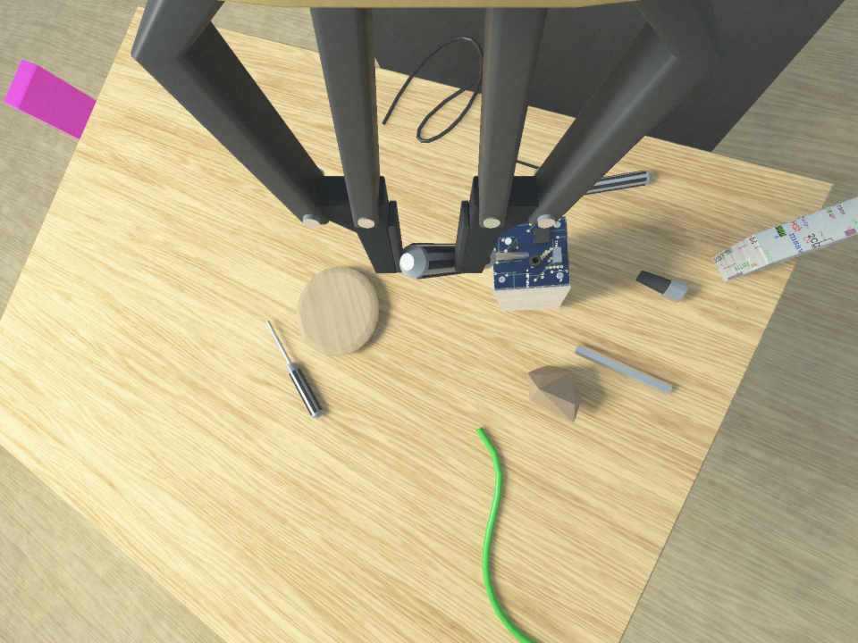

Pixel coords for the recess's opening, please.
[535, 260]
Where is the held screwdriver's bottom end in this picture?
[526, 254]
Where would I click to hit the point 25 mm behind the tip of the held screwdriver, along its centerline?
[510, 255]
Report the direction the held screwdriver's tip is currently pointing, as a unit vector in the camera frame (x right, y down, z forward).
[0.56, -0.17, 0.81]
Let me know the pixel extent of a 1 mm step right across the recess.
1.7
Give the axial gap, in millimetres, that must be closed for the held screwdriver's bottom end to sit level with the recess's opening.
Hard to tell when looking along the axis: roughly 0 to 16 mm. A side view would settle it.
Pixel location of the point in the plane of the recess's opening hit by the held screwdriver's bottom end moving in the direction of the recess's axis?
[526, 259]
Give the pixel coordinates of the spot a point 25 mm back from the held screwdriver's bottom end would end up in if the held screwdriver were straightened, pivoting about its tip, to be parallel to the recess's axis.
[526, 242]
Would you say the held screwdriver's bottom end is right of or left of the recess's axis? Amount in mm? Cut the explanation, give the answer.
6 mm left
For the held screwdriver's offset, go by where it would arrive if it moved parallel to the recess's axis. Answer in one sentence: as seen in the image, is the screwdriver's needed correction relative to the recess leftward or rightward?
Its needed correction is rightward.
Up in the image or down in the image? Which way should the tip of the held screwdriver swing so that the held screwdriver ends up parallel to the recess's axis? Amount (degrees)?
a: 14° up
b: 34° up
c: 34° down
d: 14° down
d
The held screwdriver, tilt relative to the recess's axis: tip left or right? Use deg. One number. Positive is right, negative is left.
+20
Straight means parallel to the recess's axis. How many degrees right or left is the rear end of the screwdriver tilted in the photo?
20° left.
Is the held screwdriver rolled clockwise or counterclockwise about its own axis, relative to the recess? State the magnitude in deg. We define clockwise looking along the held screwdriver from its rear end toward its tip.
Unclear from this view: somewhere between 13° clockwise and 27° counterclockwise. A closer look or another angle would help.
